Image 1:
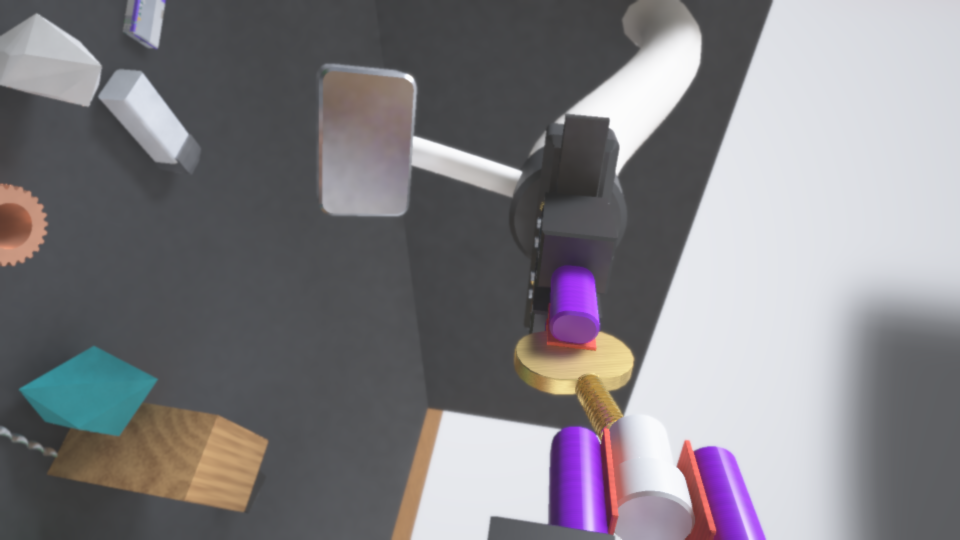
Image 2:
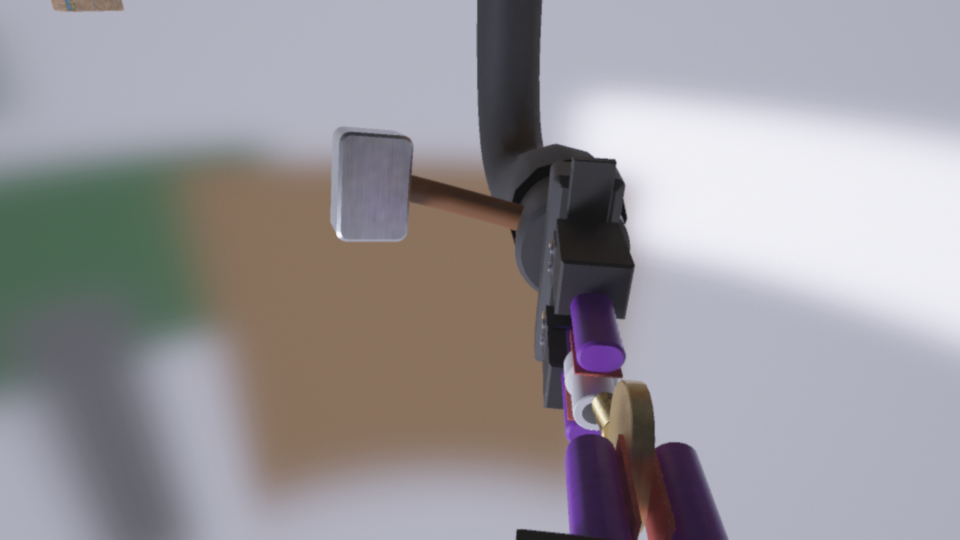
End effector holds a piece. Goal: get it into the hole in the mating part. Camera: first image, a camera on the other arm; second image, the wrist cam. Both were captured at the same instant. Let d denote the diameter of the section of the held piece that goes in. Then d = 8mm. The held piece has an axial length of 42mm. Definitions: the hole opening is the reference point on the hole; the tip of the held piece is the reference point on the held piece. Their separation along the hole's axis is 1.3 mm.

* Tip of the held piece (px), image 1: (615, 434)
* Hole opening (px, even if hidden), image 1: (636, 435)
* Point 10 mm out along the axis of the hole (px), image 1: (631, 406)
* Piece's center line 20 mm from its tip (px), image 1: (585, 381)
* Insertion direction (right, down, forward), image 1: [-0.13, 0.44, -0.89]
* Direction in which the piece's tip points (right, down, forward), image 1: [0.18, 0.45, -0.88]
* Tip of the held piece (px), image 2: (605, 404)
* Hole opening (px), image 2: (596, 413)
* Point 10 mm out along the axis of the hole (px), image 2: (600, 438)
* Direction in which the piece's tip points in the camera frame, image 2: [0.06, -0.14, 0.99]
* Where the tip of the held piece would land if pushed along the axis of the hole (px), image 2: (604, 401)
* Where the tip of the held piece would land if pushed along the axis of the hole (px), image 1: (615, 438)
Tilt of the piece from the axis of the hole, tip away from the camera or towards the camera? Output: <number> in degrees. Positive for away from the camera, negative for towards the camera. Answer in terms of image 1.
5
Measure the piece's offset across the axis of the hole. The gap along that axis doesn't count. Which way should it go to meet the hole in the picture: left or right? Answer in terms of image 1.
Right
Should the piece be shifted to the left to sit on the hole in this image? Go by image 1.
No
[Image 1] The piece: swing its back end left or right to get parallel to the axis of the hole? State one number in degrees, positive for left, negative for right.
-18
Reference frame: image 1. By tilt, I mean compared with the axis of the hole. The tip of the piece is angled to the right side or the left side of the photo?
It is angled to the right side.
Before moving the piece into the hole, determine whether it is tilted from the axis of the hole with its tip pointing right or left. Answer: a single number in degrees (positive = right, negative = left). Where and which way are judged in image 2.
-5
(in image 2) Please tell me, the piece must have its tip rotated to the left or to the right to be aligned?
To the right.
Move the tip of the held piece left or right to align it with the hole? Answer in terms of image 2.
Left
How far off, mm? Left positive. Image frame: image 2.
-3 mm
